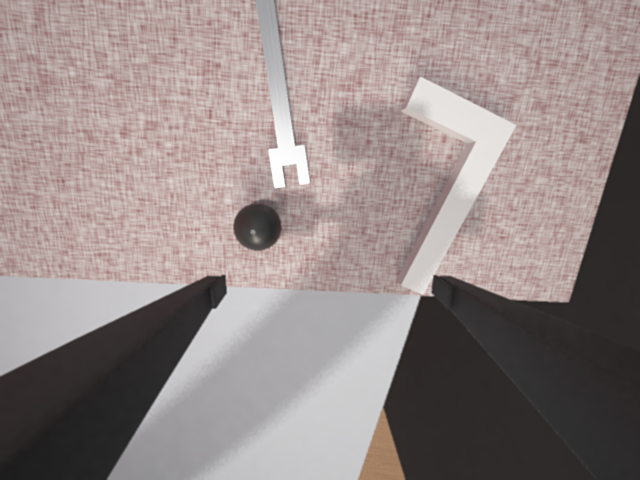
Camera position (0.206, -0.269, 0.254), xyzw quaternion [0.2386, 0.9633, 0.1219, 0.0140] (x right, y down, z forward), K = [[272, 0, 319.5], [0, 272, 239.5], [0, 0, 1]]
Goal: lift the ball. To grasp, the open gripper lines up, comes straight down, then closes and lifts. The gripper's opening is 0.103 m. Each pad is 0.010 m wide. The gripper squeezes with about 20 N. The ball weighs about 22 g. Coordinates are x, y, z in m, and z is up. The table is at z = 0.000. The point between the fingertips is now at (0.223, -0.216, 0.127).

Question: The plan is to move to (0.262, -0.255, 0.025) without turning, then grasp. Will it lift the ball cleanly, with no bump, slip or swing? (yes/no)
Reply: yes
